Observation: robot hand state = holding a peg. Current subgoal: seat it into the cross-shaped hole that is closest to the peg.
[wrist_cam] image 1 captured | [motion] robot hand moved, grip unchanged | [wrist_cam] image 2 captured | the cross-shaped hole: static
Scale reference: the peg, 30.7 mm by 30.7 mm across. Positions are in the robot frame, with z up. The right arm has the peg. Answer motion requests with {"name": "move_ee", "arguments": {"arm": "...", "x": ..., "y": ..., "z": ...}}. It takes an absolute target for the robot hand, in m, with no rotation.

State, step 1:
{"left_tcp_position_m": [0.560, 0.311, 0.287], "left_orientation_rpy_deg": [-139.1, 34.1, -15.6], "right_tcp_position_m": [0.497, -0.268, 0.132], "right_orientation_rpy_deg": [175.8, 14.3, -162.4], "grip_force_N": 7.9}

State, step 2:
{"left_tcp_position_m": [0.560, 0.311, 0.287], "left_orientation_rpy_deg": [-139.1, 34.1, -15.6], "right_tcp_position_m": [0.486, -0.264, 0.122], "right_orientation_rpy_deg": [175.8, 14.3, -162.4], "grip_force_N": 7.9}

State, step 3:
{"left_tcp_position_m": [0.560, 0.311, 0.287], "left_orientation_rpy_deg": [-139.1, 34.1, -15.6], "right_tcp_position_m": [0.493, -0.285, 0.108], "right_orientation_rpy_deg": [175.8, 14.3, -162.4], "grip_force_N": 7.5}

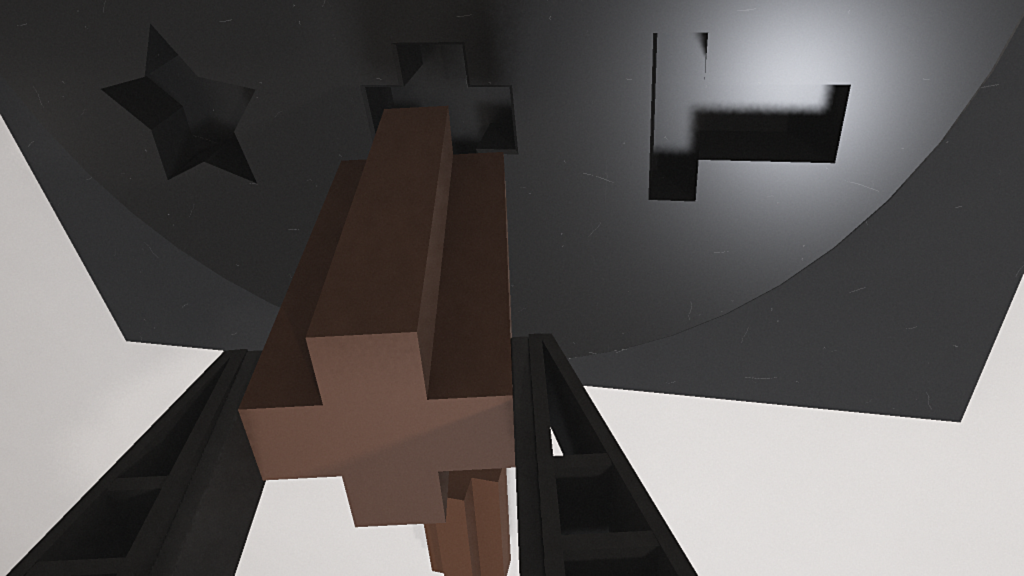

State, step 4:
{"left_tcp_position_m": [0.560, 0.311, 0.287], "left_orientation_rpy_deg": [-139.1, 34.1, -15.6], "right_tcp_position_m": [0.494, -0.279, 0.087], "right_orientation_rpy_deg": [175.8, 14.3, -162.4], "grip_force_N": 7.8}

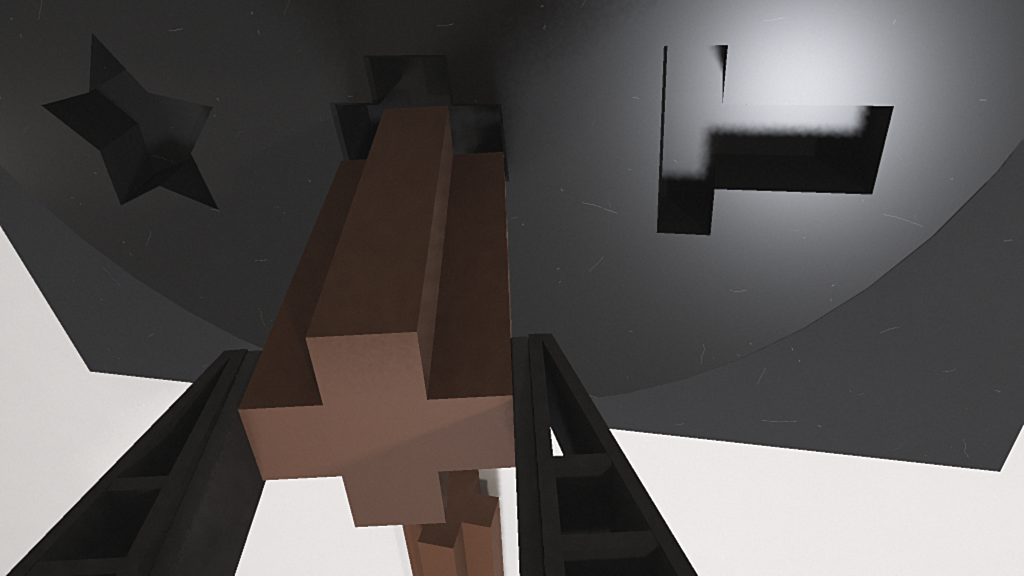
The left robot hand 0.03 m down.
{"name": "move_ee", "arguments": {"arm": "left", "x": 0.560, "y": 0.311, "z": 0.257}}
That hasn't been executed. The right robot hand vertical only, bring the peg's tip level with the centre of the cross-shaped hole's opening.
{"name": "move_ee", "arguments": {"arm": "right", "x": 0.494, "y": -0.279, "z": 0.077}}
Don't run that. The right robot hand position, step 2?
[0.486, -0.264, 0.122]
